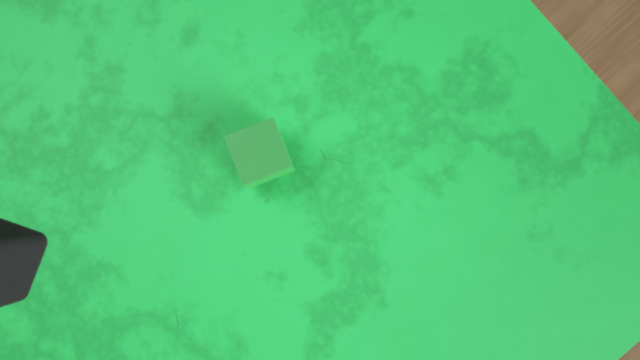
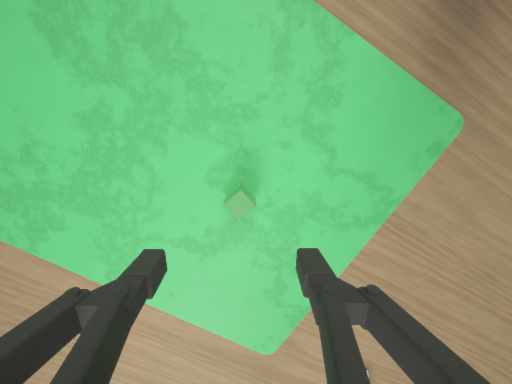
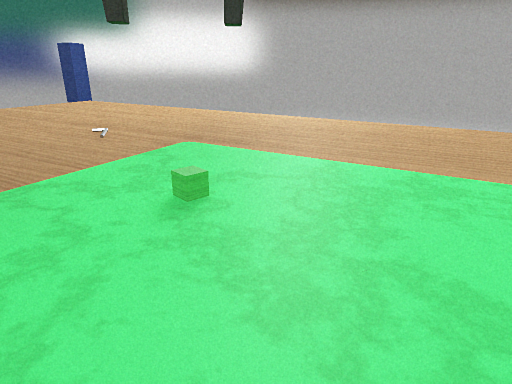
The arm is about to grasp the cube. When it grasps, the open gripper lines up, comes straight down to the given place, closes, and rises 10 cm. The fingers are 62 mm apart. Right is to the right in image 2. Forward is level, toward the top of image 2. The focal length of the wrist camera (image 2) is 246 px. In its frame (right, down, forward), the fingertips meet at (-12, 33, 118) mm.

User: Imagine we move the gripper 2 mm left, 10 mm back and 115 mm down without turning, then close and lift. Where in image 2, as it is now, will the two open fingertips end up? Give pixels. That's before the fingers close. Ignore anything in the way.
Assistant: (206, 197) and (272, 197)

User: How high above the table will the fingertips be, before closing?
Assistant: 8 mm

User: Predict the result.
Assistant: It's held firmly, and lifts cleanly.
